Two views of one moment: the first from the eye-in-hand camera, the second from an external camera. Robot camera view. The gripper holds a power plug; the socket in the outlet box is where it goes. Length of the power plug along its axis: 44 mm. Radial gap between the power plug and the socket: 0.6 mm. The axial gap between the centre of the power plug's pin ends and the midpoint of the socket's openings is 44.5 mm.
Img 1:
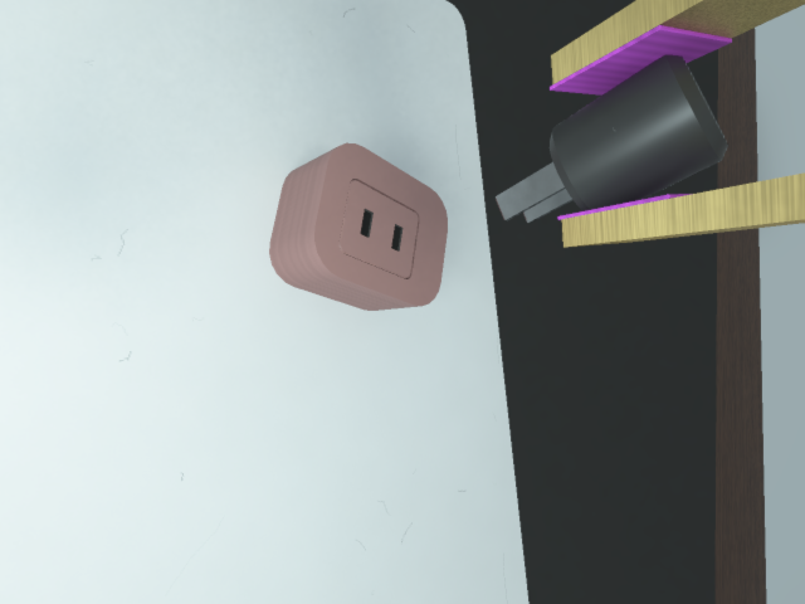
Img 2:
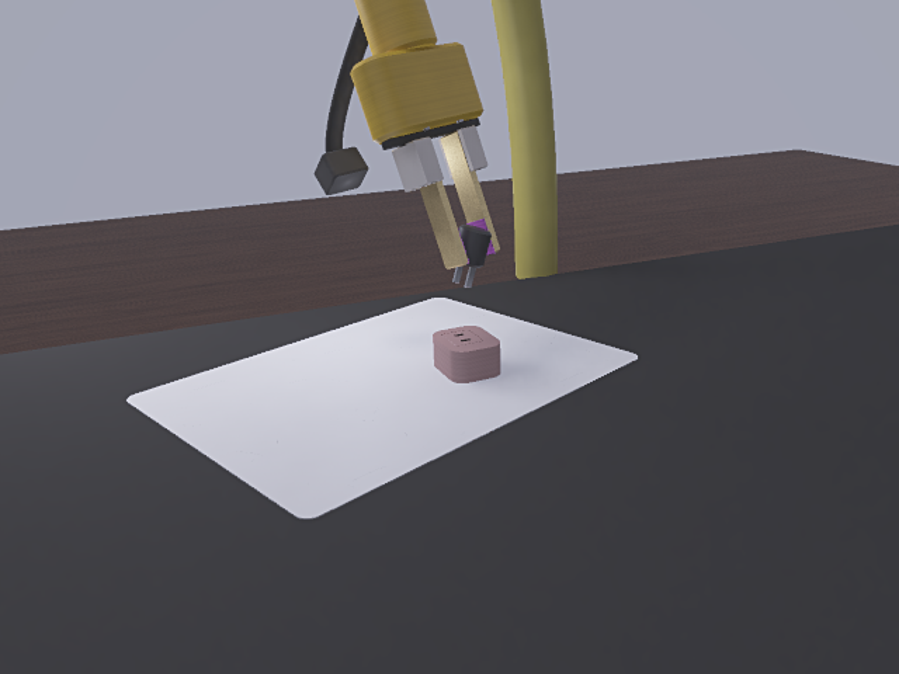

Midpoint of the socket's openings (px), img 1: (382, 230)
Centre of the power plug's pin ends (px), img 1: (512, 211)
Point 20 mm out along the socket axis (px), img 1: (429, 217)
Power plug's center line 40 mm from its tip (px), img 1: (681, 115)
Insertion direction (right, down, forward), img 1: [-0.68, 0.08, 0.73]
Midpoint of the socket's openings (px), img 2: (462, 337)
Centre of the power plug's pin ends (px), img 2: (461, 285)
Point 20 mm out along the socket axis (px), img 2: (461, 313)
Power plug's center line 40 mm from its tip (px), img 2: (475, 233)
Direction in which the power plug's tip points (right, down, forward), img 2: [-0.25, 0.94, 0.24]
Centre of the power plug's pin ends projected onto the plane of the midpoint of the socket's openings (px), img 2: (463, 339)
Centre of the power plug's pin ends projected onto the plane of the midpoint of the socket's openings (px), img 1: (393, 240)
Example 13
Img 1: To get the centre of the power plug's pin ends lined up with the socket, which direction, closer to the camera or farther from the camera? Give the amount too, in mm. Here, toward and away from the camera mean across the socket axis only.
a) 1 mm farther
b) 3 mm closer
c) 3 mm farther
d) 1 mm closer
b
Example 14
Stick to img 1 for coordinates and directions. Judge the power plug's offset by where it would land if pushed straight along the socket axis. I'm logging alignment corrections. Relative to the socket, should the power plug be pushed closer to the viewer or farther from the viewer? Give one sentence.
It should be pushed closer to the viewer.
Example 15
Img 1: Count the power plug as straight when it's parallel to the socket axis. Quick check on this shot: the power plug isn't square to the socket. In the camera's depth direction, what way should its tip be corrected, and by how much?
Away from the camera, 10°
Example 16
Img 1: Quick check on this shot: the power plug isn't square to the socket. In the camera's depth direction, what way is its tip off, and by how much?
Toward the camera, 10°
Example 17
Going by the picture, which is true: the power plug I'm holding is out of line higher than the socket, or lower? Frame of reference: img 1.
lower
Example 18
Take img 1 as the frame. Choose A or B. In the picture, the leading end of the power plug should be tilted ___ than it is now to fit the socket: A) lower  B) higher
B
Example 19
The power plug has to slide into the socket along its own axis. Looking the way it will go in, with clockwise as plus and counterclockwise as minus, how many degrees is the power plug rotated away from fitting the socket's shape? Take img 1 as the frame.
-21°
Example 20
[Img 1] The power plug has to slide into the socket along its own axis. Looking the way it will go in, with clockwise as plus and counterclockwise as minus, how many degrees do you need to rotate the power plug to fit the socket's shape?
+21°
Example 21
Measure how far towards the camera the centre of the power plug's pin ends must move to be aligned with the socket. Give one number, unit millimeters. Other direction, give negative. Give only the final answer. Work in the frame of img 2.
-5
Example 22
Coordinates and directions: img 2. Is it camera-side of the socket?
Yes.
